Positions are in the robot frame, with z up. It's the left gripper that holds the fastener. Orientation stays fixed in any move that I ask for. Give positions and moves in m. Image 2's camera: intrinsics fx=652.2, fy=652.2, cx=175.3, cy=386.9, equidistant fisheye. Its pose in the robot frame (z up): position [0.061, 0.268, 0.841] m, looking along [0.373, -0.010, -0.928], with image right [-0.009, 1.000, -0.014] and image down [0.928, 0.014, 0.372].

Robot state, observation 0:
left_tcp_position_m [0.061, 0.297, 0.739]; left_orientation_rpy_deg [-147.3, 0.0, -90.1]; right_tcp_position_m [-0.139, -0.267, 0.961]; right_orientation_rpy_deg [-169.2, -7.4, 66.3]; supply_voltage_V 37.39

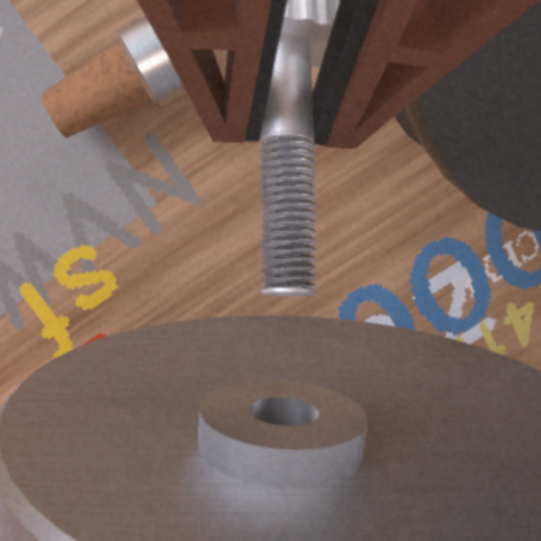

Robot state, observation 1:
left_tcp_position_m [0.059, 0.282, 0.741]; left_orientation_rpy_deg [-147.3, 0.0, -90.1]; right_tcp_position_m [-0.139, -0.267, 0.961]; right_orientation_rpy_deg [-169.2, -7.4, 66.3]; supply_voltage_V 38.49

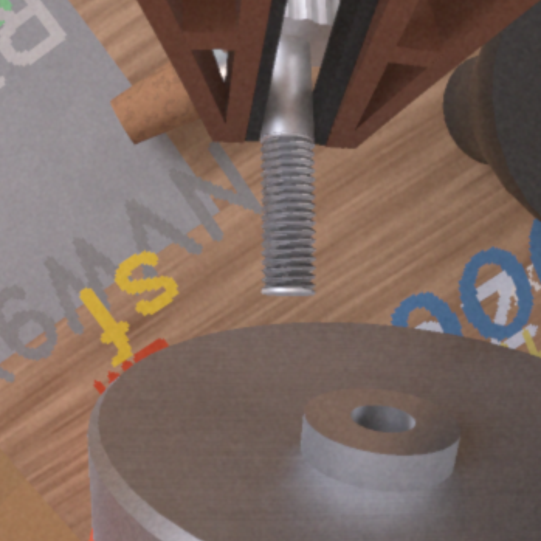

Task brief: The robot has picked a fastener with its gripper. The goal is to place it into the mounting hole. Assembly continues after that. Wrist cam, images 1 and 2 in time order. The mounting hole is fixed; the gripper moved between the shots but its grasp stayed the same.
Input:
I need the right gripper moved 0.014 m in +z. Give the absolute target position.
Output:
[-0.139, -0.267, 0.975]
